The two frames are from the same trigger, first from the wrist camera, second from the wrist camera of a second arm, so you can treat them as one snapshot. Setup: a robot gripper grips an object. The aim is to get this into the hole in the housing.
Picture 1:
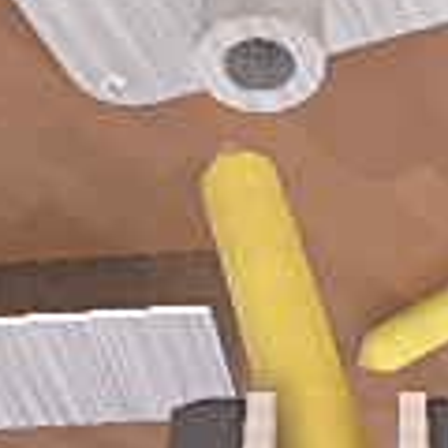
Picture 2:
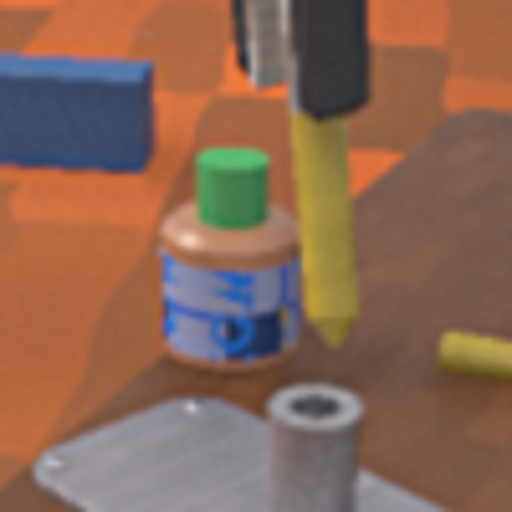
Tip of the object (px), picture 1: (228, 148)
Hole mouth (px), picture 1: (259, 65)
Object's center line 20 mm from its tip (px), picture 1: (273, 292)
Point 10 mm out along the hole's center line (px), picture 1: (255, 129)
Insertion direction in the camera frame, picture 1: [0.00, -0.75, 0.66]
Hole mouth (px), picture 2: (315, 406)
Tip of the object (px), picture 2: (335, 345)
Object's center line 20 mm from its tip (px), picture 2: (325, 210)
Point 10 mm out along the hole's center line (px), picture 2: (318, 348)
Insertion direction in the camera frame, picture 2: [-0.02, 0.83, 0.55]
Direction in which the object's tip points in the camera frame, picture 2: [0.09, 0.94, 0.33]
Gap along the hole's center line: 0.0115 m
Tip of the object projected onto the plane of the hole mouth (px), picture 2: (331, 413)
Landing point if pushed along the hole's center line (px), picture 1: (234, 74)
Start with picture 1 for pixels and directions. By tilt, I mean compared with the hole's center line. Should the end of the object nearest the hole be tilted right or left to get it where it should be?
right
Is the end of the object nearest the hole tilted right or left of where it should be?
left
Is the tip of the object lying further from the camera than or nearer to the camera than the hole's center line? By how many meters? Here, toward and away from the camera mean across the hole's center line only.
0.0016 m further
